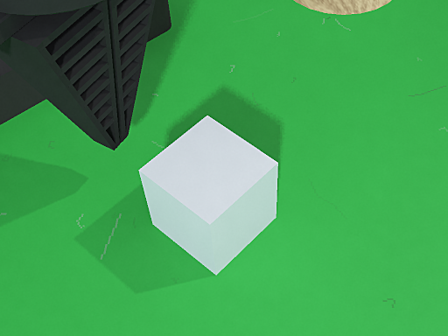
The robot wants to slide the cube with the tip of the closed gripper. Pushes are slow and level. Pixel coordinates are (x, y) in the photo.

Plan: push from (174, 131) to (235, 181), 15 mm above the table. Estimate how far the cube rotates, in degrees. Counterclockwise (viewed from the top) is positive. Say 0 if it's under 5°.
-24
